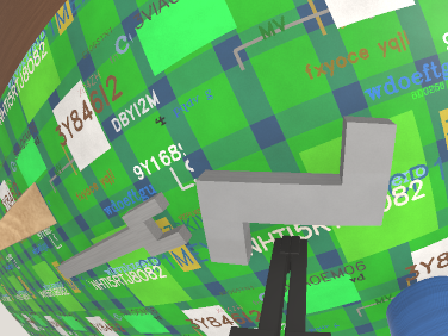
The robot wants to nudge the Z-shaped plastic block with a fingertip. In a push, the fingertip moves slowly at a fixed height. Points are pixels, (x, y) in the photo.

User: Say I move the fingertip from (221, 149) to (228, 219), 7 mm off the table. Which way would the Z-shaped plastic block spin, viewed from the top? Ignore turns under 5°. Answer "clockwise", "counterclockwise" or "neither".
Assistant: counterclockwise
